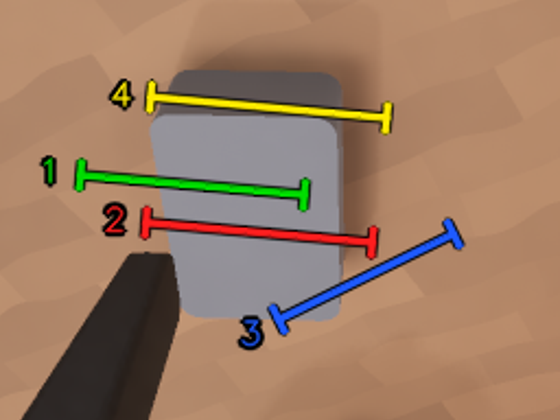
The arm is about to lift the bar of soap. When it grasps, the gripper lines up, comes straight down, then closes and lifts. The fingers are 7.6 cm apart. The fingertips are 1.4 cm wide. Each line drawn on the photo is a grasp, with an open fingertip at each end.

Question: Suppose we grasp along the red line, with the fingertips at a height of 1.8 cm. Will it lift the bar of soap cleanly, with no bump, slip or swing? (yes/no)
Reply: yes
